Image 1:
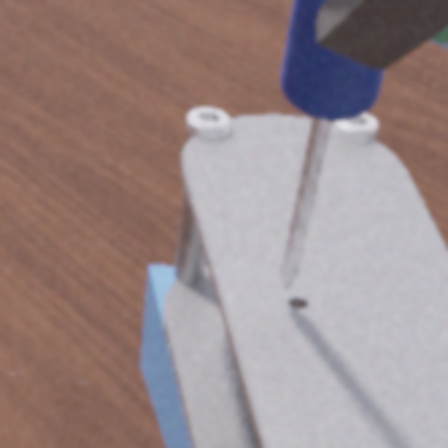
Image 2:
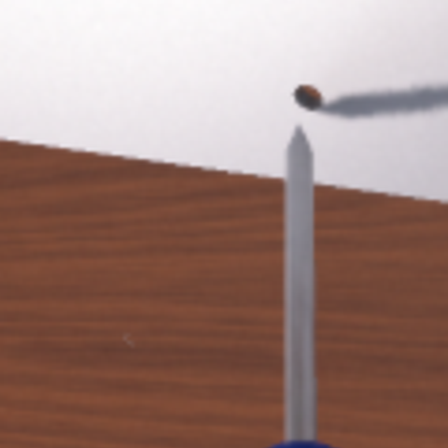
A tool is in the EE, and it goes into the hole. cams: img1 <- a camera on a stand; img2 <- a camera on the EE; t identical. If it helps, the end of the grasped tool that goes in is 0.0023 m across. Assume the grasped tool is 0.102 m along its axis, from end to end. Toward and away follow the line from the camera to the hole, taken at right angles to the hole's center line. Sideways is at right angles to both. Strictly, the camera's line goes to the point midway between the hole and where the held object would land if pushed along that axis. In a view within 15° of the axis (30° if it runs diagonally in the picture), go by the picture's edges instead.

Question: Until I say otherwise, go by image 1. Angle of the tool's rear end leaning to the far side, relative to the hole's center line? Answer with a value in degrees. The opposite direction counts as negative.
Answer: -22
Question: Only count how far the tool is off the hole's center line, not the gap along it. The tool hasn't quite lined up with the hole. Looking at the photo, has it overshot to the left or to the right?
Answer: It has overshot to the left.
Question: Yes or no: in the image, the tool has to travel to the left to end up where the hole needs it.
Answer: No
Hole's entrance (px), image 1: x=298, y=303
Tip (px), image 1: x=285, y=289
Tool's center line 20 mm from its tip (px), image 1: x=306, y=194
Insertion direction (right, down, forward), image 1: [-0.06, 0.86, 0.51]
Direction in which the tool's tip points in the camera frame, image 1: [-0.01, 0.61, 0.79]
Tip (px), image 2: x=298, y=126
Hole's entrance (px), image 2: x=308, y=97
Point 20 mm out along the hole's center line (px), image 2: x=216, y=243
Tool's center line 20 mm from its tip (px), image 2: x=300, y=290
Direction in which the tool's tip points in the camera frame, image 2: [0.00, -0.75, 0.66]
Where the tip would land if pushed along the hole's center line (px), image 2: x=306, y=114
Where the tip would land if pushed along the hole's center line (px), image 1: x=283, y=301
